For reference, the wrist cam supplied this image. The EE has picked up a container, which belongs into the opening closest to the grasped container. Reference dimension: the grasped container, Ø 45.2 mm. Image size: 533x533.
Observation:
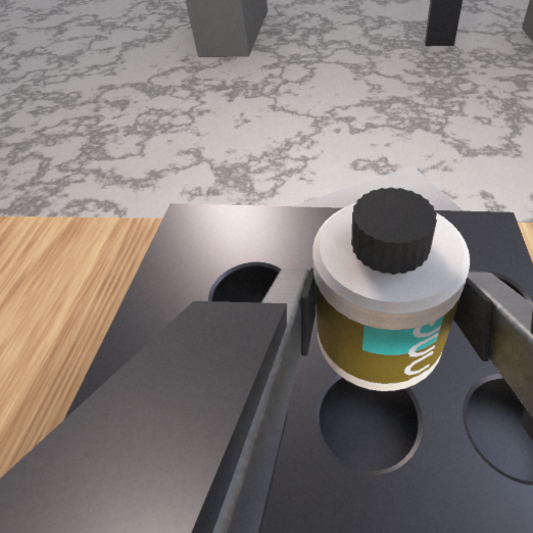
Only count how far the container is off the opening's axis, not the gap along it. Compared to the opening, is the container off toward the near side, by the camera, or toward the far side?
Toward the far side, 1.0 mm.
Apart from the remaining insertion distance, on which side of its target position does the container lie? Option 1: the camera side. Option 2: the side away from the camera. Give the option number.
2
